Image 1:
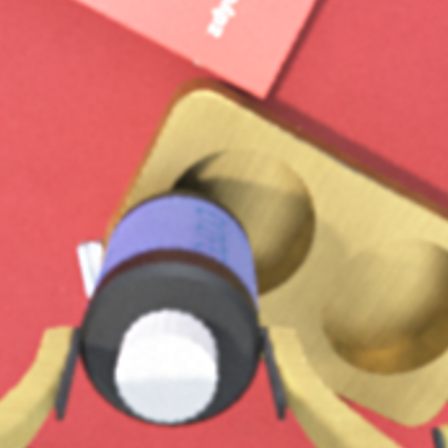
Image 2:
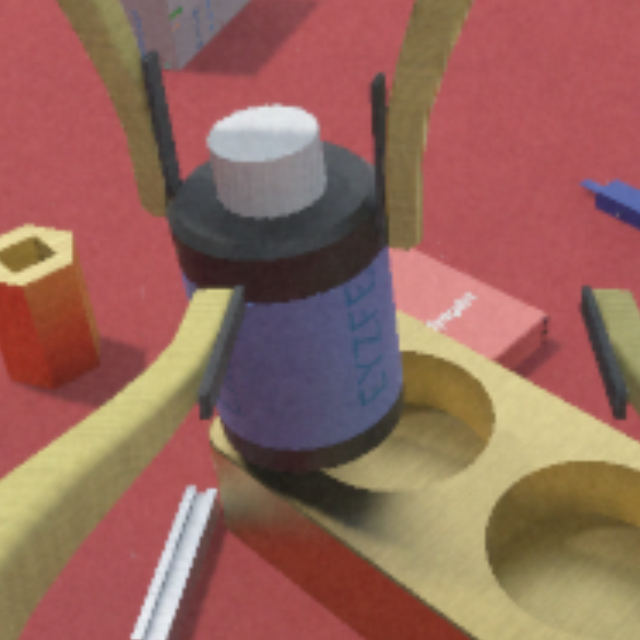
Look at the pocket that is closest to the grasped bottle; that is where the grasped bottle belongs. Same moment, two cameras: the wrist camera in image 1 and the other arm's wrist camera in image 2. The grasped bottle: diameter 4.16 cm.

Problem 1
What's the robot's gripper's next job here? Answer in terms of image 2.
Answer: Swing the grasped bottle's tail end 3 degrees right, pivoting on its leading end. Shift the grasped bottle 18.4 mm right. Then guide it straight in.
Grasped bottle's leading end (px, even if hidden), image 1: (179, 258)
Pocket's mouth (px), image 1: (237, 228)
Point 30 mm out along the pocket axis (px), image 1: (246, 263)
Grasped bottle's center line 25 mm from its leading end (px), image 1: (176, 292)
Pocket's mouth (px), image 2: (395, 415)
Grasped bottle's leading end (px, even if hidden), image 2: (314, 410)
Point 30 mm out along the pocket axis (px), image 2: (390, 315)
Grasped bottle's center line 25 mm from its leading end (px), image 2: (298, 325)
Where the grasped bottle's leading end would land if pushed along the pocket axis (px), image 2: (315, 426)
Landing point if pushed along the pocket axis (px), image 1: (179, 252)
